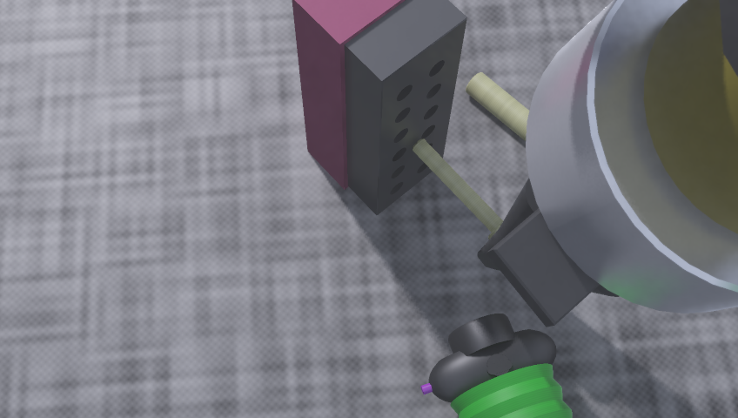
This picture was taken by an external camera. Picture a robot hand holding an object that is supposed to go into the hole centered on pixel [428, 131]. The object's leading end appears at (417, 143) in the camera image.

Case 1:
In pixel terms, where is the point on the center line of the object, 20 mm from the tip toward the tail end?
(455, 183)
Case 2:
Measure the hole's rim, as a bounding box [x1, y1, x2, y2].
[421, 124, 435, 138]
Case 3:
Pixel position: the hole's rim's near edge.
(426, 129)
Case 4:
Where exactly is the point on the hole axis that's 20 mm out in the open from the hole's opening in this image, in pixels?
(467, 169)
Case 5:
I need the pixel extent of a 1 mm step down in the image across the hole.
2.8
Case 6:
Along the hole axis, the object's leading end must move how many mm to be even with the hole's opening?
0 mm
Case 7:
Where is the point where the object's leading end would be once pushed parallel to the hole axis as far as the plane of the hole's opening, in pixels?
(416, 142)
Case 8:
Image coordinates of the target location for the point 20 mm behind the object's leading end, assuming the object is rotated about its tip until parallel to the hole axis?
(455, 181)
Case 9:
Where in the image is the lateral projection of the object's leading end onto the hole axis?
(429, 132)
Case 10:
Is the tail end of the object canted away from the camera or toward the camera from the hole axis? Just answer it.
Away
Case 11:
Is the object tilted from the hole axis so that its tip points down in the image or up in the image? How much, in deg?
1 degree up
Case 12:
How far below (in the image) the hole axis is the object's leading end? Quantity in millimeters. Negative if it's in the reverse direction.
6
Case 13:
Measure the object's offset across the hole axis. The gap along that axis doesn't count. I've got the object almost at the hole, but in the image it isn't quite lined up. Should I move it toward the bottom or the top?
top
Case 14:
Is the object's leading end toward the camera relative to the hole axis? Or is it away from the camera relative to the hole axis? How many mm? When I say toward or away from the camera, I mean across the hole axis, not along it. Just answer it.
1 mm toward
